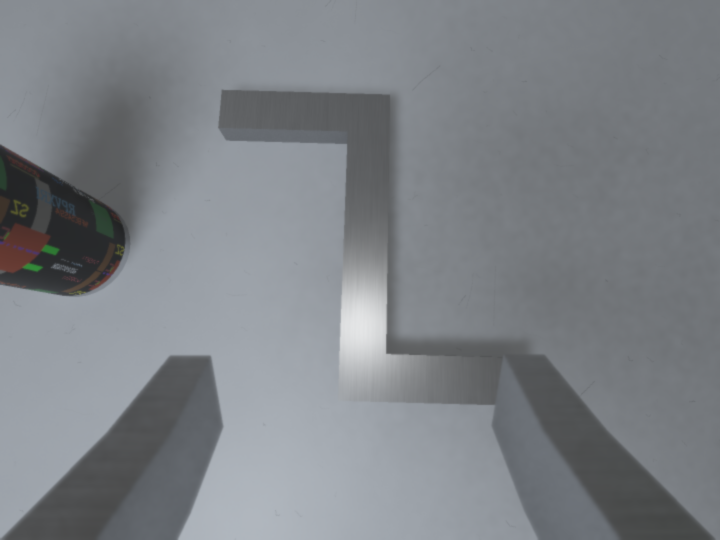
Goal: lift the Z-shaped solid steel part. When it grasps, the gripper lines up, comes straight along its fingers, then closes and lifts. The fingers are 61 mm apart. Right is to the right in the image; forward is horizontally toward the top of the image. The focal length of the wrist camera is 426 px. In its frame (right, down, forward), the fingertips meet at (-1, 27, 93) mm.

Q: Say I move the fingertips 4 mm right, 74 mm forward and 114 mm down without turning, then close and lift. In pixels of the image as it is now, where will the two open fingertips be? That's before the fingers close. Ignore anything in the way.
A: (305, 220) and (424, 220)

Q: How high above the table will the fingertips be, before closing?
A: 12 mm

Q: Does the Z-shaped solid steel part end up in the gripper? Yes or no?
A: Yes
